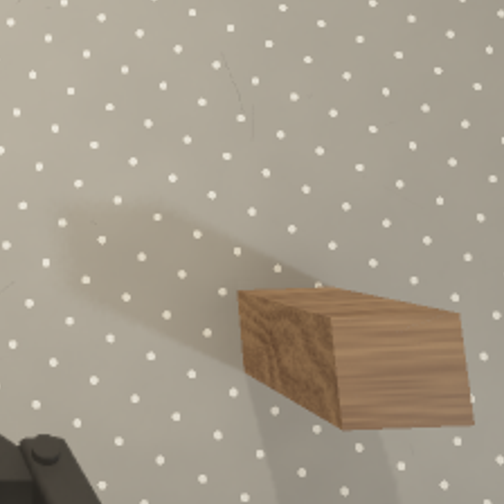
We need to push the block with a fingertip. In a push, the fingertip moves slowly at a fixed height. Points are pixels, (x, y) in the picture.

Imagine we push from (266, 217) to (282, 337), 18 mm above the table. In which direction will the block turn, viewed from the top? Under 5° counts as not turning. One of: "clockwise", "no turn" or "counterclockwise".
counterclockwise
